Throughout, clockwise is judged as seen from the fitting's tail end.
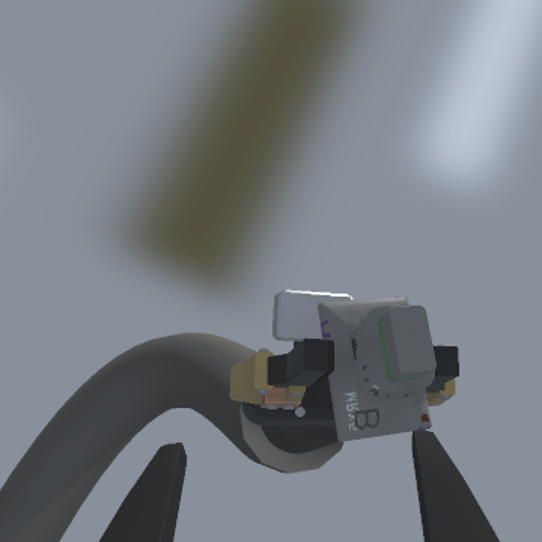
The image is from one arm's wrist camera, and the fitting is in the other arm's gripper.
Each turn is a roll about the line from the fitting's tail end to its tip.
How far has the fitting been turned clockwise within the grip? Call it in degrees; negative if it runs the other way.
+9
